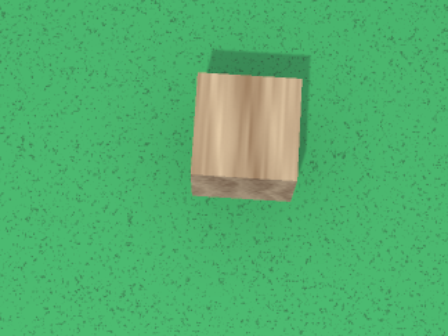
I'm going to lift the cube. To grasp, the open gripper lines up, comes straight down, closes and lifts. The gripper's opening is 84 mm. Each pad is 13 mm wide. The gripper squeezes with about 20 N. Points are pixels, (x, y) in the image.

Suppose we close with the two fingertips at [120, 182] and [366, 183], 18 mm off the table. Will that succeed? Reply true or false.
true
